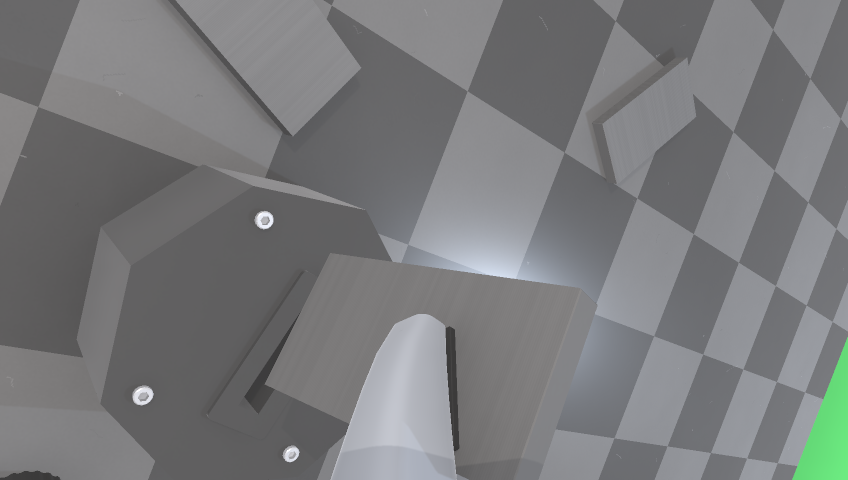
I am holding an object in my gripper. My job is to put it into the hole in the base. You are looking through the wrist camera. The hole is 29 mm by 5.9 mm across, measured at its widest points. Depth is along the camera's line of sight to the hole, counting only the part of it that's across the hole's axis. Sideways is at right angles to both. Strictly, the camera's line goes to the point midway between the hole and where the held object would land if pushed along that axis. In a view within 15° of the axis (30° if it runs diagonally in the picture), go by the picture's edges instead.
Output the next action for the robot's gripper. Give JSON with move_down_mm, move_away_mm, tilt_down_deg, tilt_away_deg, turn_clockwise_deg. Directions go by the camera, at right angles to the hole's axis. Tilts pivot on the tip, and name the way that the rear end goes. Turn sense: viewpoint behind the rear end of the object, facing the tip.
{"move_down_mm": 8.8, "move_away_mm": 14.2, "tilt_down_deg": 12, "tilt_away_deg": 0, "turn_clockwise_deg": 1}
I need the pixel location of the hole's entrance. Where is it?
(283, 356)
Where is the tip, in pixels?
(308, 321)
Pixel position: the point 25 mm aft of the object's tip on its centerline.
(389, 345)
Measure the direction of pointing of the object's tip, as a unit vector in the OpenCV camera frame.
[-0.69, -0.07, 0.72]
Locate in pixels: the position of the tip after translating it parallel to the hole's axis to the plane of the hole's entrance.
(270, 292)
